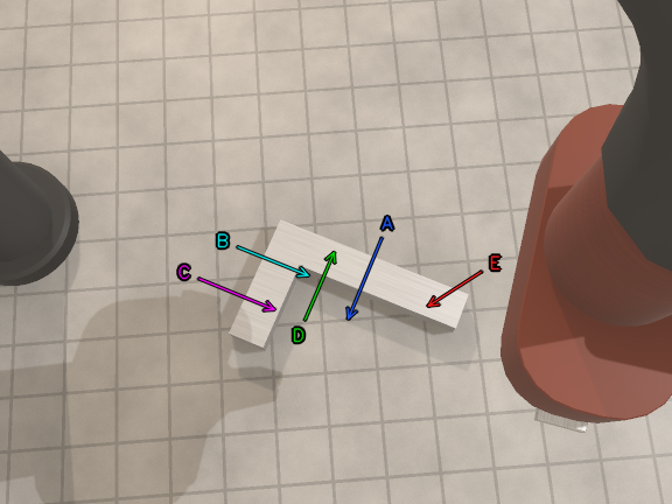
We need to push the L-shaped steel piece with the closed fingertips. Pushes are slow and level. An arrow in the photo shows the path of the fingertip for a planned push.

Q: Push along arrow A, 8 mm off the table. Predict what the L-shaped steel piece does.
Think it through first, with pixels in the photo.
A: The push goes from [381, 238] to [348, 318].
In the photo, it goes mostly down.
The center of mass is at [335, 283].
The push's line passes right of the center of mass.
Pushing down, right of the center of mass, turns it clockwise.
Answer: It slides, and turns clockwise by about 30° (seen from above).
